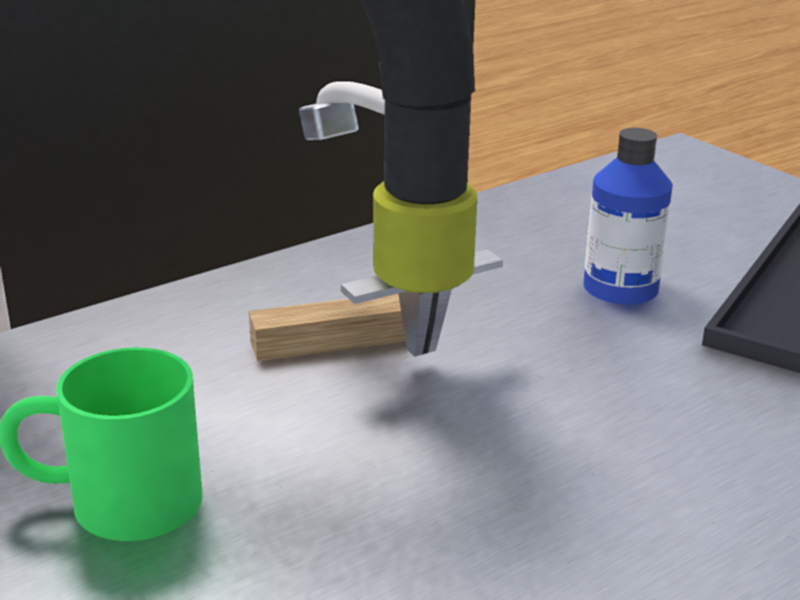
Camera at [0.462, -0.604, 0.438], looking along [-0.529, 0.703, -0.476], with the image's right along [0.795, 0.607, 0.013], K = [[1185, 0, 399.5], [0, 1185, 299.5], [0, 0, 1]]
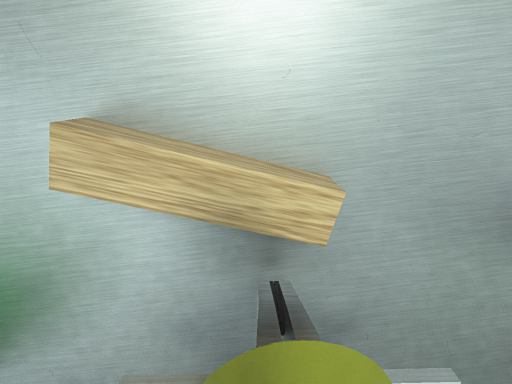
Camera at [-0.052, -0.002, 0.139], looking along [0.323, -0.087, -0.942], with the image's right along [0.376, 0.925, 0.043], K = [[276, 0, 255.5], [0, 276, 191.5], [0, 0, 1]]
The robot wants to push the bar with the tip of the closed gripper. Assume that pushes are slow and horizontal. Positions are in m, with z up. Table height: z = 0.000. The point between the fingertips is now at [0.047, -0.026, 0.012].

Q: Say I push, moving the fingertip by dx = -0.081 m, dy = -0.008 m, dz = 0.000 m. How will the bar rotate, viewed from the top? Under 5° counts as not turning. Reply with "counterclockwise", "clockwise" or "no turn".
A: counterclockwise

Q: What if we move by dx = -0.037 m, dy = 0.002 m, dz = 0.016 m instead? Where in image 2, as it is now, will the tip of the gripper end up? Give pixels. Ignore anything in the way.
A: [252, 247]

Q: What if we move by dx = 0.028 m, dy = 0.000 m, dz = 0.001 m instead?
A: [290, 325]

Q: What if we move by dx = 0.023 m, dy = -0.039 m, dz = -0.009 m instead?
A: [227, 326]
